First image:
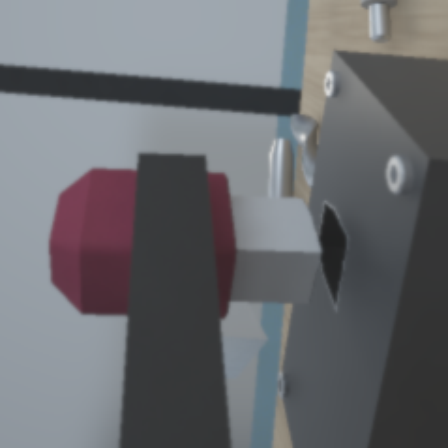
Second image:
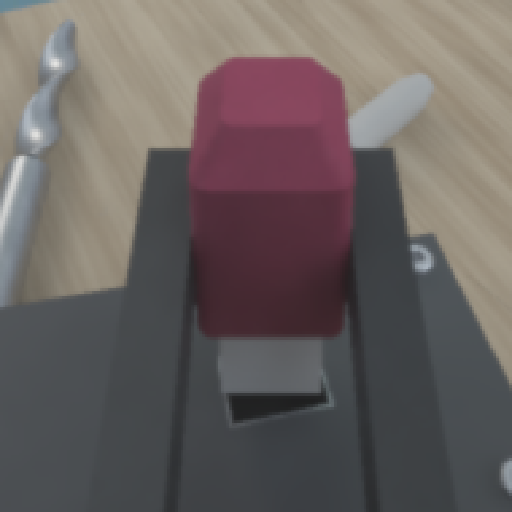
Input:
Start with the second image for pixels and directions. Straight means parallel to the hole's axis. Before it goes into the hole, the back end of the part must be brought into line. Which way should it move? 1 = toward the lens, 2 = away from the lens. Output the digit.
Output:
2

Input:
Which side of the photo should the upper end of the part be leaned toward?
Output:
The right.

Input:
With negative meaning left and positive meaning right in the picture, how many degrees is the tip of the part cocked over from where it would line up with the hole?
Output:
2°

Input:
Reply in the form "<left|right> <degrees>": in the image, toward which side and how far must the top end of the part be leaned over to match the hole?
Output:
right 2

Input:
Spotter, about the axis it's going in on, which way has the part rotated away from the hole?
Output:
Clockwise

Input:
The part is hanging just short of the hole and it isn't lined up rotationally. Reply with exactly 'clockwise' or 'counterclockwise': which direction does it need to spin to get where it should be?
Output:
counterclockwise
